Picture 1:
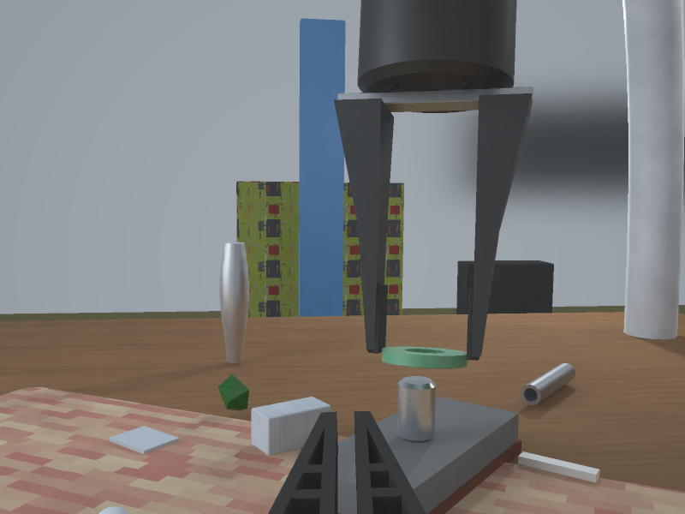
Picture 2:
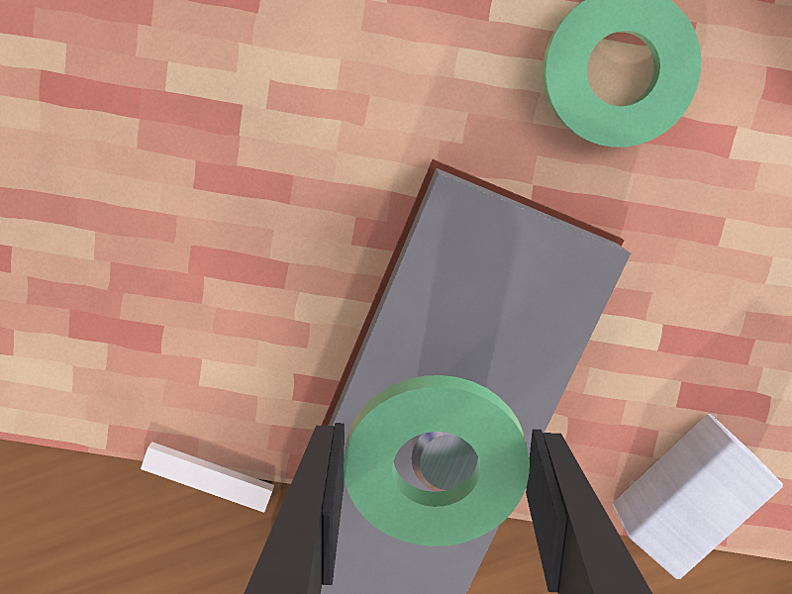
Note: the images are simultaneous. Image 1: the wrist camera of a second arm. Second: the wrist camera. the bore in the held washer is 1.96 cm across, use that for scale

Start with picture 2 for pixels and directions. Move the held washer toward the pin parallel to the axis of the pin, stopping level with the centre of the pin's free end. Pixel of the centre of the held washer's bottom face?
[433, 437]
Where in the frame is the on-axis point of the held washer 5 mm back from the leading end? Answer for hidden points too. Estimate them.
[436, 467]
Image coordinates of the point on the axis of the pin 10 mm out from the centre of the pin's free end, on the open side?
[452, 480]
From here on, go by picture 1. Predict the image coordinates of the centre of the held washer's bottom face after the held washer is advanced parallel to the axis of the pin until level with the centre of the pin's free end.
[423, 384]
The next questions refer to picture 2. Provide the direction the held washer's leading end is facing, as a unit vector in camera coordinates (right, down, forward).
[0.01, -0.37, 0.93]
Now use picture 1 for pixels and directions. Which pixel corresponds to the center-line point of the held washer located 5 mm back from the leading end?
[424, 352]
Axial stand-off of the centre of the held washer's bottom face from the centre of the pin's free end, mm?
10.6 mm
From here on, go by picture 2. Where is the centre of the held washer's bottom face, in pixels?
[435, 455]
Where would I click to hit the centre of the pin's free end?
[450, 462]
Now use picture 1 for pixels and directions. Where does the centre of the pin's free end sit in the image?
[417, 380]
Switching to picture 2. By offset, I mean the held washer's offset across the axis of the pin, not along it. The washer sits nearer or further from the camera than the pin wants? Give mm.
Nearer, 7.0 mm.
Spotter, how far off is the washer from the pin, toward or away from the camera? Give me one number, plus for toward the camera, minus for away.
+7.0 mm
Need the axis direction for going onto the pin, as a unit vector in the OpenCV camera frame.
[0.01, -0.23, 0.97]
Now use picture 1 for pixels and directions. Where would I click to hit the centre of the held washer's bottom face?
[424, 363]
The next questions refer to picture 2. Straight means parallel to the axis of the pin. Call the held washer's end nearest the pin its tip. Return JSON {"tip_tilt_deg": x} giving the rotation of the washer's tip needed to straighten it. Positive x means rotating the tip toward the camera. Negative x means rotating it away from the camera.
{"tip_tilt_deg": -8}
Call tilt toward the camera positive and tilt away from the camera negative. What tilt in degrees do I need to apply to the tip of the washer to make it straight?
-8°
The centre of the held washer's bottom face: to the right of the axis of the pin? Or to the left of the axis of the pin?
Left
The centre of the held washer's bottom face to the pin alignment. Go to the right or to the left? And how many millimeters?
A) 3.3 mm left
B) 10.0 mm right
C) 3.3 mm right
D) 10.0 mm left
C
